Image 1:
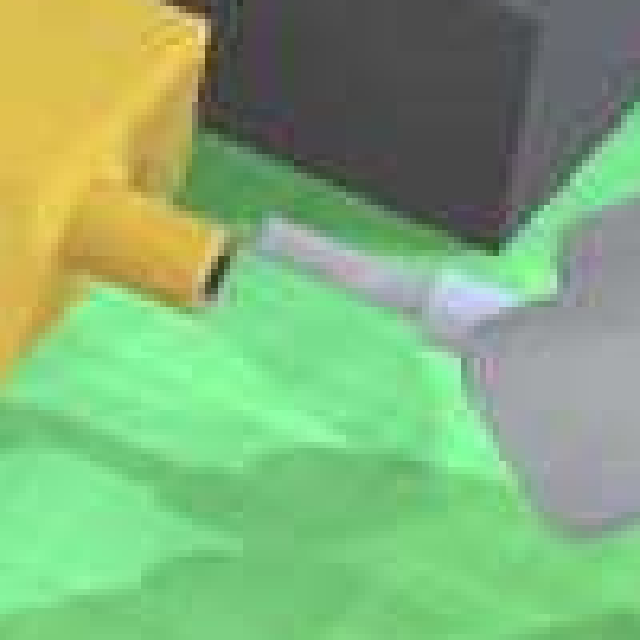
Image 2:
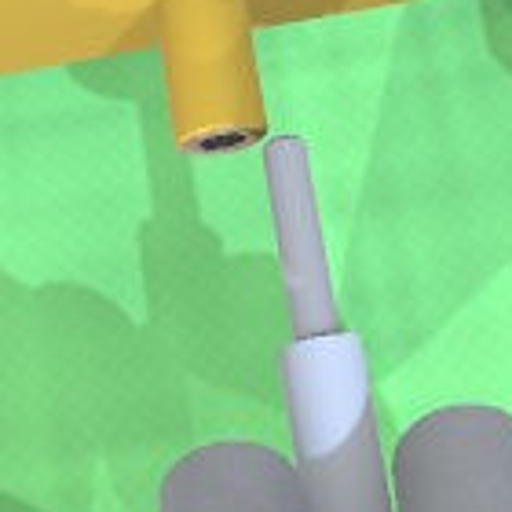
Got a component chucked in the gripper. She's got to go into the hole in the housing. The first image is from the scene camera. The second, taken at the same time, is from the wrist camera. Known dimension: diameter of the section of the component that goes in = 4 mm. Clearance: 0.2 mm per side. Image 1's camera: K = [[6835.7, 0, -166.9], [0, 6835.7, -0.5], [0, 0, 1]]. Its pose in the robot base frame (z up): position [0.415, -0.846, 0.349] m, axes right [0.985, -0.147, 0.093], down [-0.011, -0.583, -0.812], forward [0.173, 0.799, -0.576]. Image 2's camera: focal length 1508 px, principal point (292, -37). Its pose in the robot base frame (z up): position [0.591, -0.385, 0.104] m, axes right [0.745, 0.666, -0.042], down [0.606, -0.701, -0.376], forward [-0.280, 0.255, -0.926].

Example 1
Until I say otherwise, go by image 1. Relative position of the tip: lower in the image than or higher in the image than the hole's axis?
Higher
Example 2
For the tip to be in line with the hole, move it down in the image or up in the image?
Down
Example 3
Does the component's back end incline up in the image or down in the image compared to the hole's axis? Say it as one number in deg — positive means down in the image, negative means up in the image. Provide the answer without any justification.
0
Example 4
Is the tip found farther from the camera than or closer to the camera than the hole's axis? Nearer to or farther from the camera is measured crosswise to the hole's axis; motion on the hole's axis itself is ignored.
Farther
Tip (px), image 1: (259, 233)
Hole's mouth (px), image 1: (216, 275)
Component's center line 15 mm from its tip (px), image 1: (405, 293)
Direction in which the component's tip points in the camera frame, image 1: [-0.86, -0.35, 0.36]
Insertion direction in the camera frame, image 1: [-0.86, -0.35, 0.36]
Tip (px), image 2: (282, 139)
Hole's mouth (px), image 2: (222, 141)
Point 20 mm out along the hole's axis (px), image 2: (258, 365)
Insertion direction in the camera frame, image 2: [-0.17, -0.91, 0.38]
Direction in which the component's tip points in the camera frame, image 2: [-0.17, -0.91, 0.38]
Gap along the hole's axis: 1.5 mm
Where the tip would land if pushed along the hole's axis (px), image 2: (279, 123)
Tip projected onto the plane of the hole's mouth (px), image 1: (245, 227)
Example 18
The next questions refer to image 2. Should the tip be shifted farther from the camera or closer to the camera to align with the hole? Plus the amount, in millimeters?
Farther, 2.4 mm
